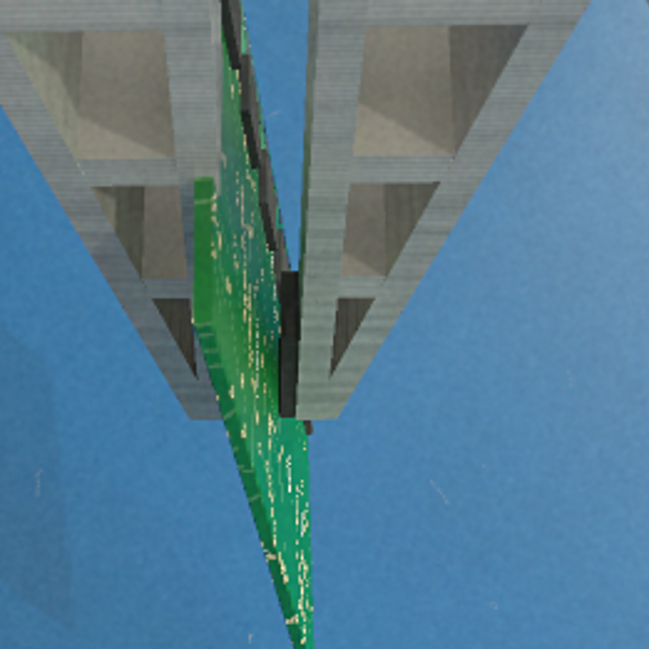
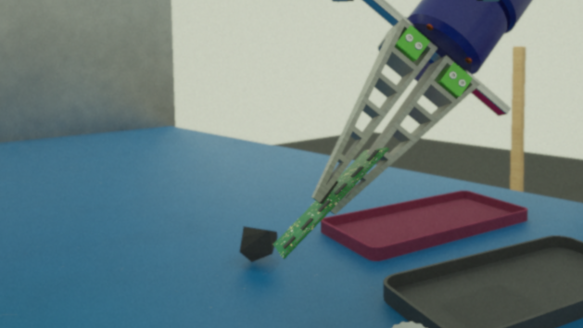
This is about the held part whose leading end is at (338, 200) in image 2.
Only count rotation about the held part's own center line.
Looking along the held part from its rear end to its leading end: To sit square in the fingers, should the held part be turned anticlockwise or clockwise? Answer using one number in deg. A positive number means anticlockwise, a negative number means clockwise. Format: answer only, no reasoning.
-7.6
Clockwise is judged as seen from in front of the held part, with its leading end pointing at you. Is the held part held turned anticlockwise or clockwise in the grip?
clockwise
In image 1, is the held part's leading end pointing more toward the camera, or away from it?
away
